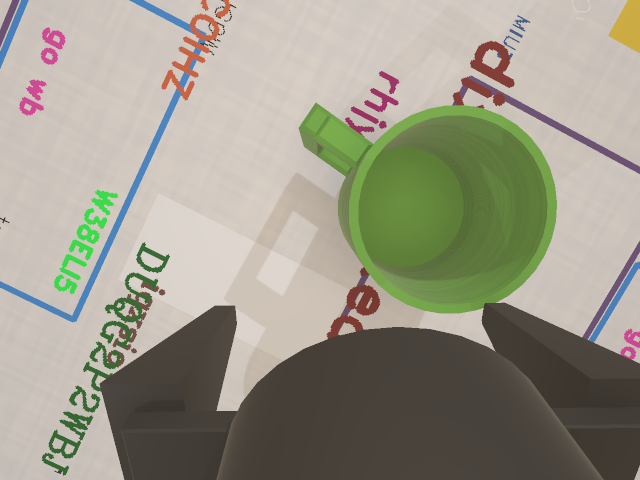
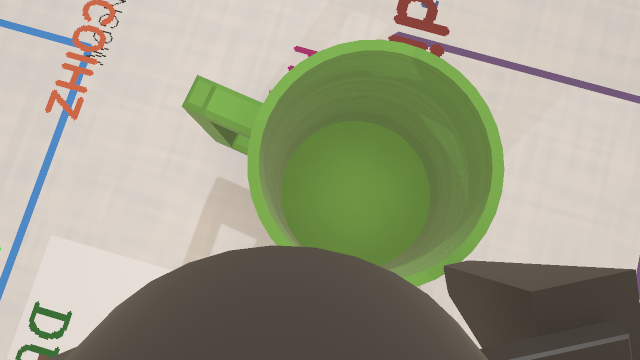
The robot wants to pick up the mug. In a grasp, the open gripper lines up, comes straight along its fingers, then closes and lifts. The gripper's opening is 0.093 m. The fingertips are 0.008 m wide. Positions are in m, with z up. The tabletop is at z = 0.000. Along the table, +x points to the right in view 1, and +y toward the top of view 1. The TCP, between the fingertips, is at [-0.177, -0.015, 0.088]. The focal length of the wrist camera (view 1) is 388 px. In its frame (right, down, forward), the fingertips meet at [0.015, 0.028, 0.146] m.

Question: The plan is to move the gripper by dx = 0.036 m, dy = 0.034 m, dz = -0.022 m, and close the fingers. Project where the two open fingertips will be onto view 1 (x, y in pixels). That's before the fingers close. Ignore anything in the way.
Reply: [329, 220] and [548, 218]

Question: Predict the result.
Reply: It's held firmly, and lifts cleanly.

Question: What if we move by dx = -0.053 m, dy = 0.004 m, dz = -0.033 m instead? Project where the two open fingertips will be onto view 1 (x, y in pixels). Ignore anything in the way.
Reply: [136, 286] and [338, 284]

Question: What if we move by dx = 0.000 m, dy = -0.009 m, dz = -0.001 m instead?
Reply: [237, 336] and [481, 334]

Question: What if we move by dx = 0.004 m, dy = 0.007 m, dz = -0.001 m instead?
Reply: [247, 295] and [494, 293]

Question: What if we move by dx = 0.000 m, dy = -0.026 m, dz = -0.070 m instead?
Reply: [263, 323] and [428, 321]

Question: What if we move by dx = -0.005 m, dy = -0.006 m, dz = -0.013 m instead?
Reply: [230, 320] and [455, 318]

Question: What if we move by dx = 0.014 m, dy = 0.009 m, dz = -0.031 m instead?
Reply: [281, 274] and [485, 272]

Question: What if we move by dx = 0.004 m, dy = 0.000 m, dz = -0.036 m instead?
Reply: [261, 292] and [459, 290]

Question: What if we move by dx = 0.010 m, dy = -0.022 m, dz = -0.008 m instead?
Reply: [267, 360] and [497, 358]
